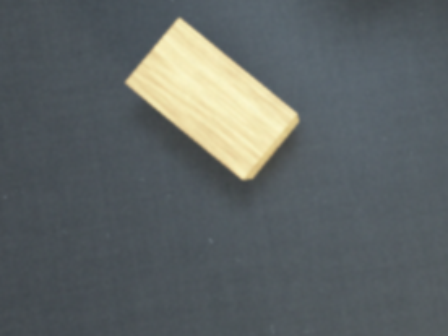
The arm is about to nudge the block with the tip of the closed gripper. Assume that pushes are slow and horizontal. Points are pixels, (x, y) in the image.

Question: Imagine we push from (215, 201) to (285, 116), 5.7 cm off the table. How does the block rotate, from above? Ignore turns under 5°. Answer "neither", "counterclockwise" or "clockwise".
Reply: counterclockwise
